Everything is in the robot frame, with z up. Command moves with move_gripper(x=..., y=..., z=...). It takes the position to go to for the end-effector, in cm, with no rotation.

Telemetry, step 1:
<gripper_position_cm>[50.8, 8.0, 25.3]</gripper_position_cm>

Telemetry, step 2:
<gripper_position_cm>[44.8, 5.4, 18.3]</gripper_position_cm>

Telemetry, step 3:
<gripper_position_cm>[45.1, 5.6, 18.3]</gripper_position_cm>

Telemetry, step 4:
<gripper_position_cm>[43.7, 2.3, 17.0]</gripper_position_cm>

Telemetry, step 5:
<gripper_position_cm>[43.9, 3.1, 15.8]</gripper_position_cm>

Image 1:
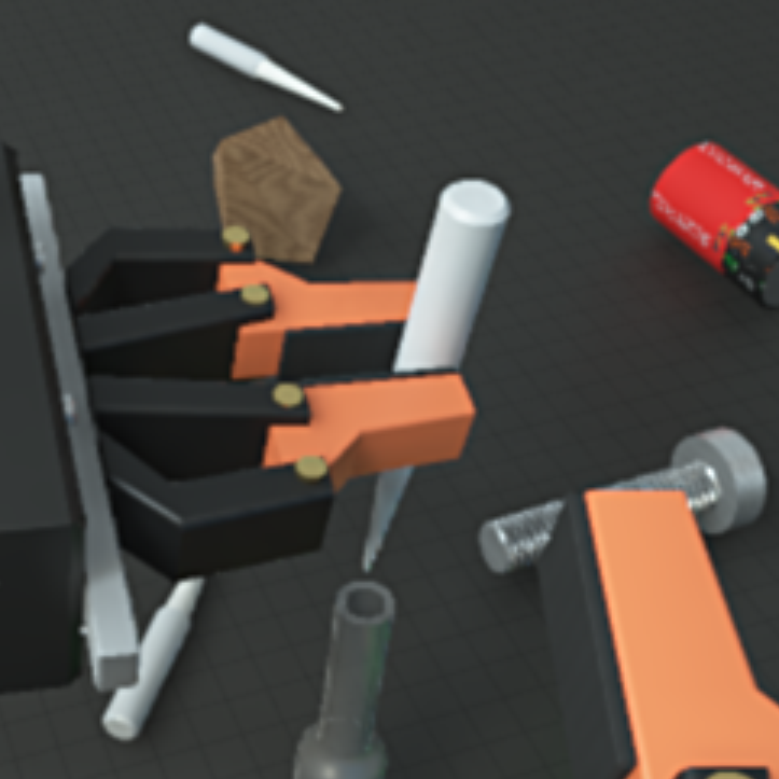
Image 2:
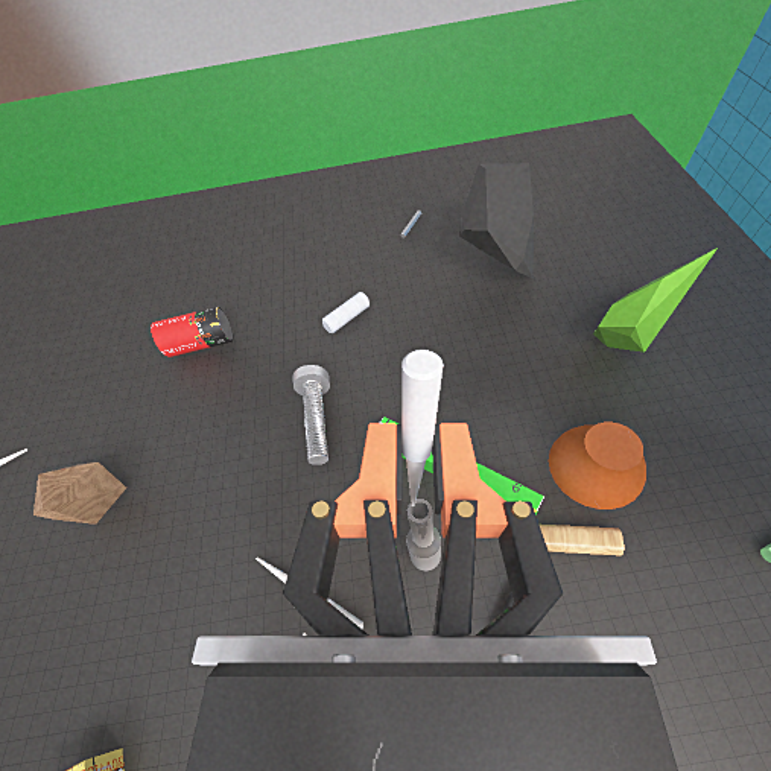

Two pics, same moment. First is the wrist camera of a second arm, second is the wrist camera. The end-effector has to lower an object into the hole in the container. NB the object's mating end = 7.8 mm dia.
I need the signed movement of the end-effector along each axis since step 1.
[-6.9, -4.9, -9.5]
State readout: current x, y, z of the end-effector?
[43.9, 3.1, 15.8]
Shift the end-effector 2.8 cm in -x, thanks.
move_gripper(x=41.1, y=3.1, z=15.8)
